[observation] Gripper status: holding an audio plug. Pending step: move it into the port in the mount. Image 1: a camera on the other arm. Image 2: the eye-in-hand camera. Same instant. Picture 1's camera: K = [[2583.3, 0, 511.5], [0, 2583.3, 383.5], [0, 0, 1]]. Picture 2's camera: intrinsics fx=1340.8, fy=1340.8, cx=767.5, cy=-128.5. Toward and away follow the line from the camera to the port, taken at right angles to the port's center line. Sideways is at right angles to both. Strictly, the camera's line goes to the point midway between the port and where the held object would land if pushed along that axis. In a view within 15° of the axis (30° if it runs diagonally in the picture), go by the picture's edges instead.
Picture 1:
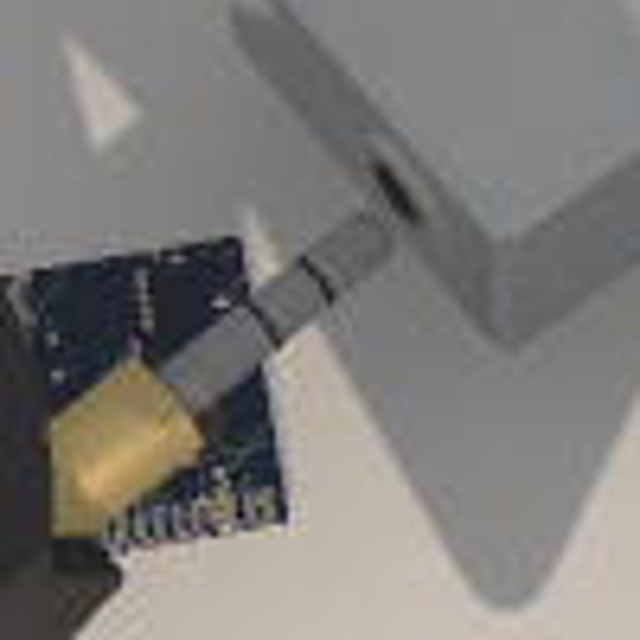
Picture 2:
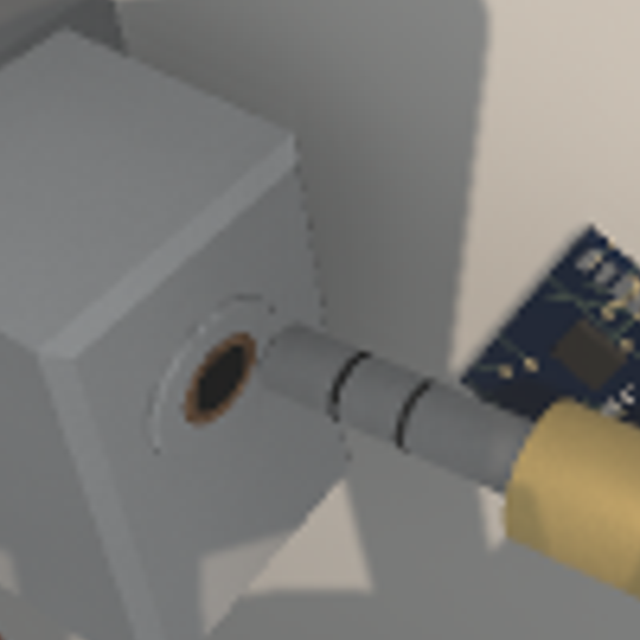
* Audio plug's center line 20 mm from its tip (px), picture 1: (238, 343)
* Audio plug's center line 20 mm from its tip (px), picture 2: (448, 428)
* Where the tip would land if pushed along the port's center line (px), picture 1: (399, 215)
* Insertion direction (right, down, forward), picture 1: [0.79, -0.56, 0.25]
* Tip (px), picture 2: (276, 353)
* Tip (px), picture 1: (379, 228)
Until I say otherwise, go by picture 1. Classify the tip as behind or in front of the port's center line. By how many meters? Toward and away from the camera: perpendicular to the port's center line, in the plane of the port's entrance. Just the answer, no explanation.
0.0040 m behind
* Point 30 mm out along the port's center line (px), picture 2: (482, 524)
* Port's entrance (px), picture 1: (396, 193)
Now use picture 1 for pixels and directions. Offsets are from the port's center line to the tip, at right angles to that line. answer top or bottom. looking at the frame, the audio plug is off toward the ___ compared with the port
bottom
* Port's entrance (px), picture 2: (221, 379)
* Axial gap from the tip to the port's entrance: 0.0027 m
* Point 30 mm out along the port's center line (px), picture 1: (166, 350)
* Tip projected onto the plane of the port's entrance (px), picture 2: (255, 342)
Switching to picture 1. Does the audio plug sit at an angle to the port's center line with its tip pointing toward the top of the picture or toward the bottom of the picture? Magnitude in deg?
5° up
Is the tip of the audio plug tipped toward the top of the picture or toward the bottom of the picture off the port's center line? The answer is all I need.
Up
